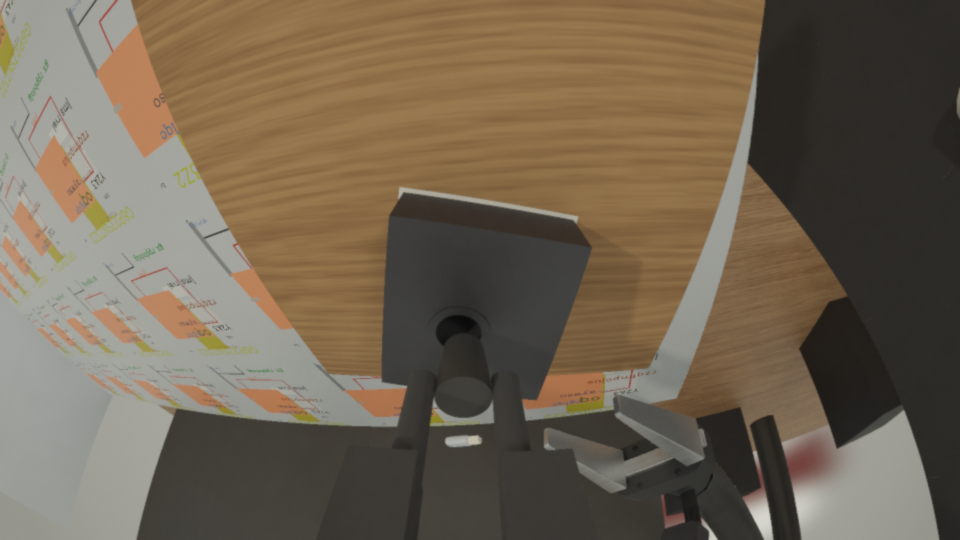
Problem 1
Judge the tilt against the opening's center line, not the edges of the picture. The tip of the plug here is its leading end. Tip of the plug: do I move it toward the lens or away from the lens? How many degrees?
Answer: Toward the lens, 3.8°
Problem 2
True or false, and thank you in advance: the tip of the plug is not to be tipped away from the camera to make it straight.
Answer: True
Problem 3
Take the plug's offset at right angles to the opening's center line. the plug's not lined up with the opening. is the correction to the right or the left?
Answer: to the left
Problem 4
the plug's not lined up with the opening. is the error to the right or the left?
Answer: to the right
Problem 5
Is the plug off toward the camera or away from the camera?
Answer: away from the camera
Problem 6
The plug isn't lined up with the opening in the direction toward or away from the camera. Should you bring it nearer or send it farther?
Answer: Nearer
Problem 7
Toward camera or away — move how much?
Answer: 2 mm toward the camera.
